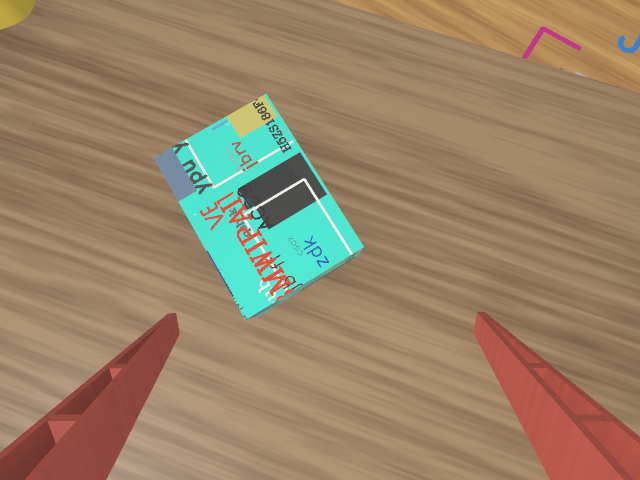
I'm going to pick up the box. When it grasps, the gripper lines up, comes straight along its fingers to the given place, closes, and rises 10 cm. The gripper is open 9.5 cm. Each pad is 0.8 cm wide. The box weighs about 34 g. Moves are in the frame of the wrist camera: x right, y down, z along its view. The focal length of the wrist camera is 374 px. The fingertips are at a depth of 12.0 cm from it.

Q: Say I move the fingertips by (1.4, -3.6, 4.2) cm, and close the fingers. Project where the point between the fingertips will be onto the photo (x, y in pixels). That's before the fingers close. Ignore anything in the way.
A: (356, 218)

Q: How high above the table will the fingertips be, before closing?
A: 2.0 cm

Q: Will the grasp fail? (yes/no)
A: yes

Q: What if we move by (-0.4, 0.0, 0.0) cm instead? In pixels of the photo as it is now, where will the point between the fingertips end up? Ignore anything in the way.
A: (313, 323)

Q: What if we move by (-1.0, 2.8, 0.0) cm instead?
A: (294, 409)
